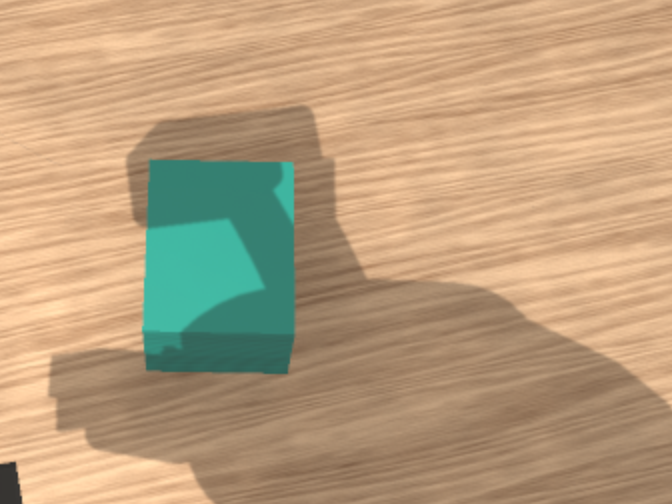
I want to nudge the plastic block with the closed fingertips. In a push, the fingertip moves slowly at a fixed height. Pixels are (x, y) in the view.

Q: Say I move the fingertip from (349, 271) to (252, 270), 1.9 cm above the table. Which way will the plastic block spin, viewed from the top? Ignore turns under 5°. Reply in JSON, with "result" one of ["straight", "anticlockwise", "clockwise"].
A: {"result": "straight"}
